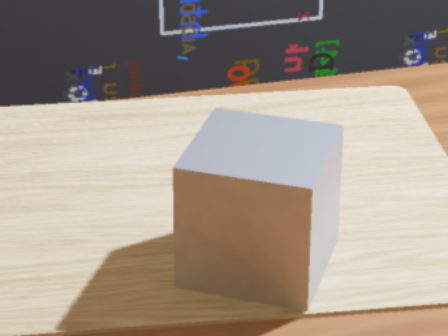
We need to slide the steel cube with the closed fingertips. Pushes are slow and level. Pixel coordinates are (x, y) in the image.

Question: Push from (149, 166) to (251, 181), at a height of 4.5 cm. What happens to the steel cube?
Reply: It slides, and turns counterclockwise by about 25° (seen from above).
